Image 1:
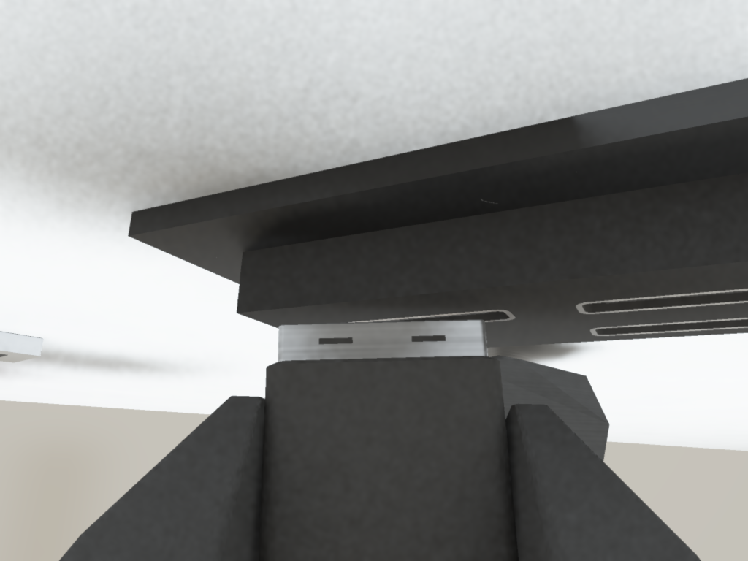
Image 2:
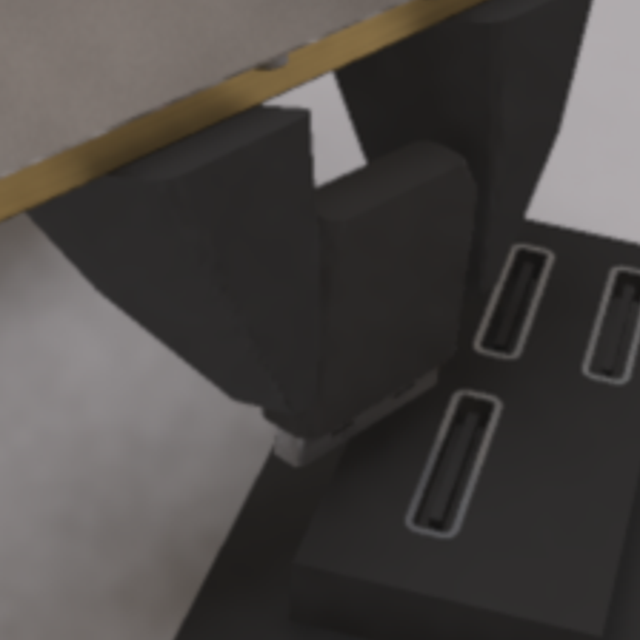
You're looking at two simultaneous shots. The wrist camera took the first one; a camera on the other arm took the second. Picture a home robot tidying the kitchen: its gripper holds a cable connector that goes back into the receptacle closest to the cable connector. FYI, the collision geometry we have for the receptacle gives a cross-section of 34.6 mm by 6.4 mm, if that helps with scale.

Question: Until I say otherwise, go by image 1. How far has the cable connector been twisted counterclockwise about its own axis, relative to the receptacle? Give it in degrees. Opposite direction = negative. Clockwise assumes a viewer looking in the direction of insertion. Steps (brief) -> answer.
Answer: Across its leading end, its midline runs from (280, 328) to (483, 323)
Matched to the receptacle, that would run from (296, 338) to (480, 311)
So it's rolled about 25° clockwise
Answer: -25
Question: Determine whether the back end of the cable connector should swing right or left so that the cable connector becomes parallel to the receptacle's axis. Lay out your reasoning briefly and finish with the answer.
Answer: Leading end at (381, 325)
30 mm back along its center line: (387, 517)
If it were straight, that would be at (376, 516)
The difference has a component of 11.0 px right
At about 6.55 px/mm, that's 11.0 / 6.55 = 1.7 mm
Its back end leans asin(1.7 / 30) = 3° that way, so its leading end points left
Answer: Left
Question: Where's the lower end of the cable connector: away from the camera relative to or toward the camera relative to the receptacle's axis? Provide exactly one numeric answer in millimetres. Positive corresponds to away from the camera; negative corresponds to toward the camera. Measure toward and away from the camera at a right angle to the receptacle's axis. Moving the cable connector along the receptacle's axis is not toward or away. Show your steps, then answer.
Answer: Image 1: leading end at (381, 325), receptacle at (419, 321)
Image 2: leading end at (358, 416), receptacle at (455, 460)
Let g be the gap along the axis, d the offset away from image 1's camera, and s the offset to the right in image 1
s ≈ -6.8 mm
In image 1 it looks 0.8 mm out along the axis: 0.97 g + 0.23 d + 0.01 s = 0.8
In image 2 it looks -16.5 mm across the axis (right is positive): 0.85 d + 0.53 s = -16.5
Solving: g = 4.5 mm, d = -15.2 mm
Answer: -15.2
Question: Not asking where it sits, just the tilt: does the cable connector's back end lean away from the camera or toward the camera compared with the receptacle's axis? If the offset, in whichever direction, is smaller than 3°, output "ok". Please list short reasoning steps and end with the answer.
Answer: If it were straight, the cable connector would be seen about 77° from end-on
It's seen about 75° from end-on
Its back end leans 77 - 75 = 2° toward the camera, so its leading end points away from the camera
Answer: ok
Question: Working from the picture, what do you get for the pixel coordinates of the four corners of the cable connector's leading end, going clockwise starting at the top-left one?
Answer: (277, 323), (486, 318), (480, 327), (283, 332)
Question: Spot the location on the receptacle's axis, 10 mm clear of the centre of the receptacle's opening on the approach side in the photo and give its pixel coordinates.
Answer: (418, 372)
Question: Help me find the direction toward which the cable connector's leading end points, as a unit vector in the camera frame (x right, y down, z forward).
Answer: [-0.02, -0.94, 0.33]
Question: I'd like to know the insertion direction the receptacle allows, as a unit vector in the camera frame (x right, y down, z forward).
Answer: [0.03, -0.95, 0.30]
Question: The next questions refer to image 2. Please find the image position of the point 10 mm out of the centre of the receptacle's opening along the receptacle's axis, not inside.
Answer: (462, 413)
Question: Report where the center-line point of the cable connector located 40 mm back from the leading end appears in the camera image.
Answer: (380, 198)
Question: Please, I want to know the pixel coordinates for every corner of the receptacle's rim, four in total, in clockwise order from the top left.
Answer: (460, 393), (497, 401), (450, 535), (409, 525)
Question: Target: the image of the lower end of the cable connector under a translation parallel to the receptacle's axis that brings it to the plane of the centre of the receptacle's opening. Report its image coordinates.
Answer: (356, 437)
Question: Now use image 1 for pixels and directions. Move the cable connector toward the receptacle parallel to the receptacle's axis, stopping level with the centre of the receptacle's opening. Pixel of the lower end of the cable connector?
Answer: (382, 300)
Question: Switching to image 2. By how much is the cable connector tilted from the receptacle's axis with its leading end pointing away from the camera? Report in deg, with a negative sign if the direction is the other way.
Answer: -3
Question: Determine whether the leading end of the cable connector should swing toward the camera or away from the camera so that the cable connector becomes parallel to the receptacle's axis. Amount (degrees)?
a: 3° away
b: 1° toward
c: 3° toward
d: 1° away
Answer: a
